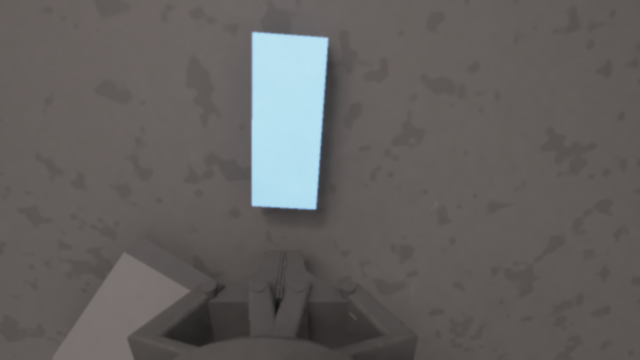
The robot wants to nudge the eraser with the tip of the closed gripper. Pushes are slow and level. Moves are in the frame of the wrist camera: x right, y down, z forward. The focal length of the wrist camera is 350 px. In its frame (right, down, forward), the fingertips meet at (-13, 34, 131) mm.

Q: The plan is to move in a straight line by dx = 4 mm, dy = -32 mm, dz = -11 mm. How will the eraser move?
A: It slides along with almost no turn.
